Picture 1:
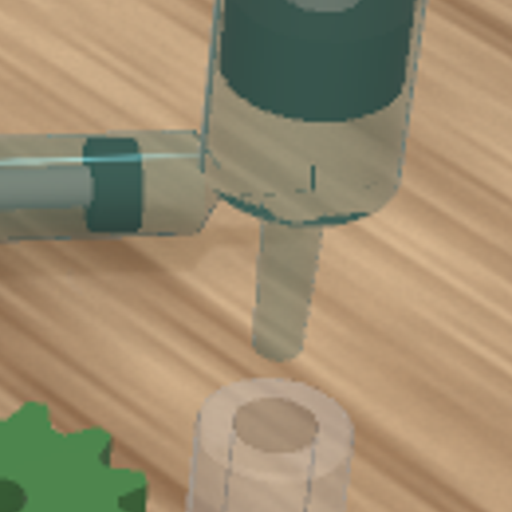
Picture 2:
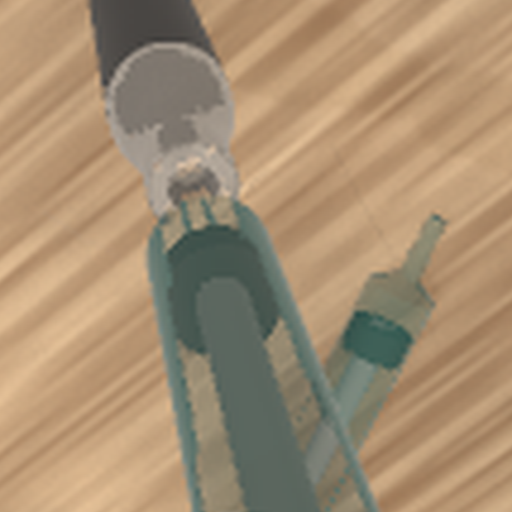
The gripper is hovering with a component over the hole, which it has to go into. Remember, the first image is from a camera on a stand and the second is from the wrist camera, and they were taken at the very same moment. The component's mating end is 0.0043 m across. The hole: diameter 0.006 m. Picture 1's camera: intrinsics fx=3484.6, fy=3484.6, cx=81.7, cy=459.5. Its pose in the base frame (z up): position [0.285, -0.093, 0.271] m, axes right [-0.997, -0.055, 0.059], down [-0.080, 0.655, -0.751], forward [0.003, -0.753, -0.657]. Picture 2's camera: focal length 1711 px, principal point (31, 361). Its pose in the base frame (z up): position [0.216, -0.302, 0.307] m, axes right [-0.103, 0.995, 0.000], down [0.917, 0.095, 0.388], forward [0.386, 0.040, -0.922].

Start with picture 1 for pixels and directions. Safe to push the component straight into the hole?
Yes. It's lined up and straight, so guide it straight in.
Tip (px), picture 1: (277, 345)
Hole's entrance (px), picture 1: (275, 425)
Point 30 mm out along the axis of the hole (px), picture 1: (320, 67)
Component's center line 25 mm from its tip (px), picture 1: (315, 39)
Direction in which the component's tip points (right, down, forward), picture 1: [-0.06, 0.75, 0.66]
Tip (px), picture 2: (195, 211)
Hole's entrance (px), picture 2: (193, 189)
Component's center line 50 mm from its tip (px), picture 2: (247, 389)
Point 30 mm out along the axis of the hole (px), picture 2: (219, 277)
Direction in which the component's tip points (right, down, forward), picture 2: [0.00, -0.39, 0.92]
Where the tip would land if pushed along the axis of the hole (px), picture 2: (190, 193)
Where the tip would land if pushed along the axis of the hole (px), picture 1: (268, 422)
